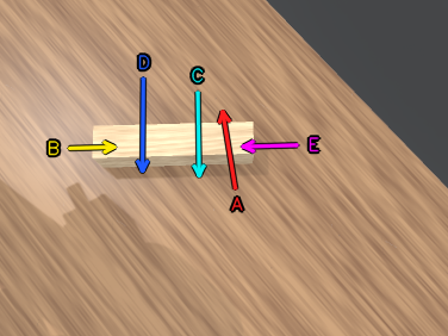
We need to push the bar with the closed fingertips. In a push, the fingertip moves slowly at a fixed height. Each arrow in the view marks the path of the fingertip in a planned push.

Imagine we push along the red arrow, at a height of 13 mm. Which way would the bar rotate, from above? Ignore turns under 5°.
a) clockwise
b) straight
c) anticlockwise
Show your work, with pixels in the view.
The push goes from (235, 188) to (222, 112).
In the view, it goes mostly up.
The center of mass is at (175, 145).
The push's line passes right of the center of mass.
Pushing up, right of the center of mass, turns it counterclockwise.
Answer: c
